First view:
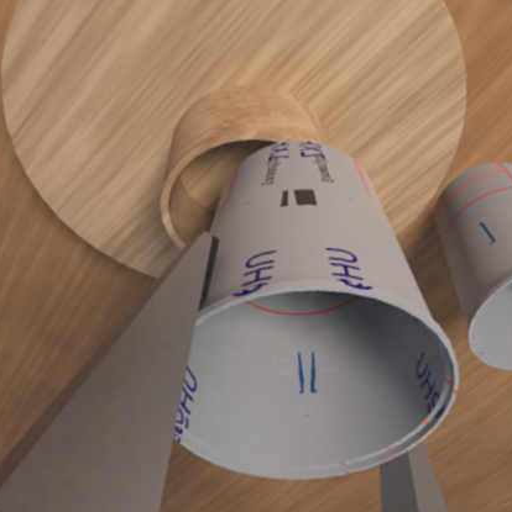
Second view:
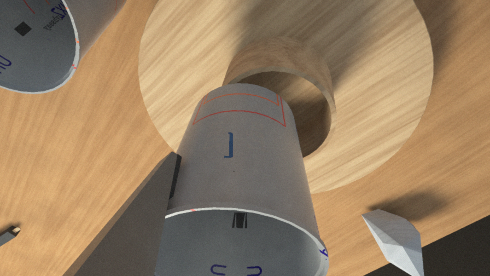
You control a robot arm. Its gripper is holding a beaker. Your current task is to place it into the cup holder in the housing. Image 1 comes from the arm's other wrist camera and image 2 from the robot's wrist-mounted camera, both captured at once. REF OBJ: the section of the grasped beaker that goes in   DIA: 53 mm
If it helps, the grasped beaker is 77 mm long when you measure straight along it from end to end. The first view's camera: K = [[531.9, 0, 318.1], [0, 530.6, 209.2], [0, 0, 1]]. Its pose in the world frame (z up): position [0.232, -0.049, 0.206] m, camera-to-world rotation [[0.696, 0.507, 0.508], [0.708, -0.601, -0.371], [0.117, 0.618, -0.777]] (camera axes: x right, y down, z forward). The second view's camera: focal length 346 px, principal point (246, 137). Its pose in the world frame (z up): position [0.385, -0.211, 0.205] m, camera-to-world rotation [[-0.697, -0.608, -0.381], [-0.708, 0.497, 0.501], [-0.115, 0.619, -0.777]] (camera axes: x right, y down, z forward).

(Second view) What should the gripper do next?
Tilt the beaker's tail end 4° left and 3° toward the camera, pivoting on its leading end. Move the beaker 15.5 mm right and 3.5 mm toward the camera. Then push it straight in.

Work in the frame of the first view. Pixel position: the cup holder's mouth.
(253, 210)

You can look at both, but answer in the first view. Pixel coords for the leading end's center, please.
(299, 208)

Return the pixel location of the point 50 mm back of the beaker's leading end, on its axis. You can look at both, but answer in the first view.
(304, 313)

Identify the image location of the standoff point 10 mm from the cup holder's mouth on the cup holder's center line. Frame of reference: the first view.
(254, 229)

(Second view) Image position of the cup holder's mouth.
(274, 121)

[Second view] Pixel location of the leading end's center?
(243, 126)

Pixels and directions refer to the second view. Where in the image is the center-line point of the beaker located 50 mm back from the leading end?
(235, 205)

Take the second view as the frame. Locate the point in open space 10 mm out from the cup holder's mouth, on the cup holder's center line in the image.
(273, 133)

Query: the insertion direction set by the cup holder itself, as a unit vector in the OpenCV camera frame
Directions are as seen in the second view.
[0.12, -0.62, 0.78]

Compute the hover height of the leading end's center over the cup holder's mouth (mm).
3.2 mm

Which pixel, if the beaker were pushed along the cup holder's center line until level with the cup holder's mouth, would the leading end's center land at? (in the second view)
(244, 122)

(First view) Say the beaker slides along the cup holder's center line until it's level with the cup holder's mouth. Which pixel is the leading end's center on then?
(298, 203)

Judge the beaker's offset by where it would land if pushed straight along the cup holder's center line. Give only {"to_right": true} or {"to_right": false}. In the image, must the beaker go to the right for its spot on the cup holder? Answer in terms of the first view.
{"to_right": false}

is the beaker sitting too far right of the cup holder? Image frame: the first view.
yes

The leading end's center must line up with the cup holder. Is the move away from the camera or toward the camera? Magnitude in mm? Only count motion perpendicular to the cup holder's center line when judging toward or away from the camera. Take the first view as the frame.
away, 1.6 mm

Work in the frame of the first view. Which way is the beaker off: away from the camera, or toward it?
toward
